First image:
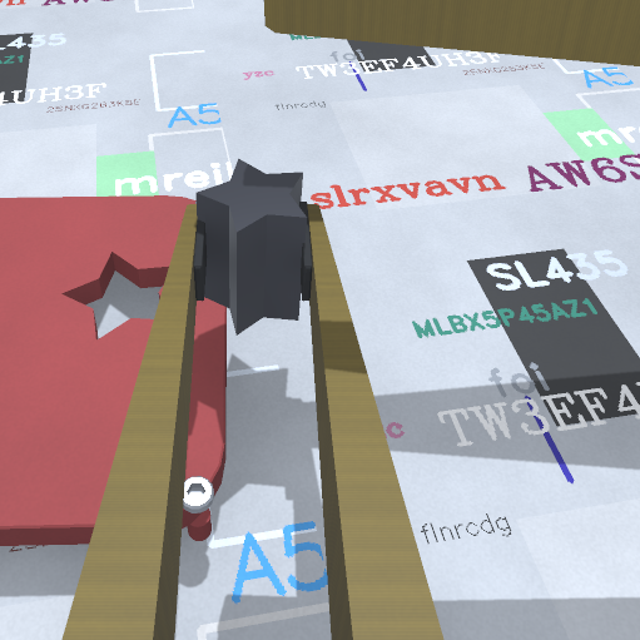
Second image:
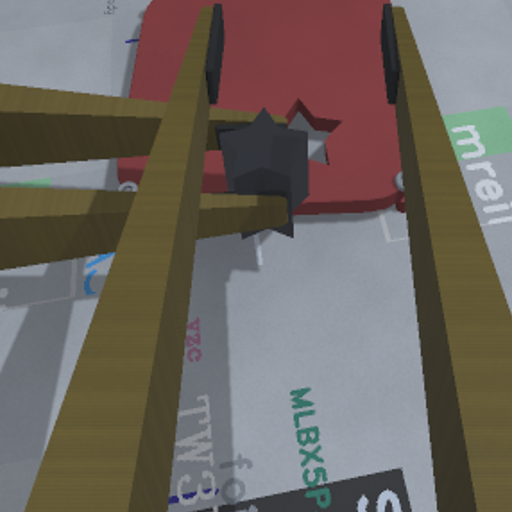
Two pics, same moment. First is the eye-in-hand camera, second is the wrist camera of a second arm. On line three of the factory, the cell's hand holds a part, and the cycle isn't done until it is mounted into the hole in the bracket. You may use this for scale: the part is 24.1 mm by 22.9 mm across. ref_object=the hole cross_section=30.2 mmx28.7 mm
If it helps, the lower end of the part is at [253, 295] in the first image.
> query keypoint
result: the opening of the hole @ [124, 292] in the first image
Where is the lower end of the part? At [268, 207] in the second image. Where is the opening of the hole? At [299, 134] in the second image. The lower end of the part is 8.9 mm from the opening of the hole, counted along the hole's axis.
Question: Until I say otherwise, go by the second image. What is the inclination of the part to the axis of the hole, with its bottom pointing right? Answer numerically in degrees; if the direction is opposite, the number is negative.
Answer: 0
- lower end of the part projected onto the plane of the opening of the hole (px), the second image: [270, 223]
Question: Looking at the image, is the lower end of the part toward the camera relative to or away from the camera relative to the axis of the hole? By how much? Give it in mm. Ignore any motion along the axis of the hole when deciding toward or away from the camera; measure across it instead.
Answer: toward, 32.3 mm
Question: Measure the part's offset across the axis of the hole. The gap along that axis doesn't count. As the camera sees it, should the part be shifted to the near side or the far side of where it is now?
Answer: the far side
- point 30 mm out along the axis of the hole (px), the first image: [109, 203]
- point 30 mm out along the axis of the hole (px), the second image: [297, 75]
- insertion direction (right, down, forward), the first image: [0.00, 0.77, 0.64]
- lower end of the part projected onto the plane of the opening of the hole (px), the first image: [253, 320]
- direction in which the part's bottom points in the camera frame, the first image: [-0.02, 0.77, 0.64]
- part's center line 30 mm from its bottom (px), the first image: [256, 199]
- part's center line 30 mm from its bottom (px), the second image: [263, 147]
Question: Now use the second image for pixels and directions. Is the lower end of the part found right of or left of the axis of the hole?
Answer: left
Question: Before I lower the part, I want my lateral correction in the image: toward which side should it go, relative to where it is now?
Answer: The right.
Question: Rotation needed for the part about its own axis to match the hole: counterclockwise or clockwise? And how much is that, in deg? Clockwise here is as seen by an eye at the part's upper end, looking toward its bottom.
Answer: counterclockwise, 1°
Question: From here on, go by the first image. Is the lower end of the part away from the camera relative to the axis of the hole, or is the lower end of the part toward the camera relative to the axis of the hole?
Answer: toward
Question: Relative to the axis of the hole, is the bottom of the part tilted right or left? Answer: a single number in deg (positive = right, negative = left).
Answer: -1
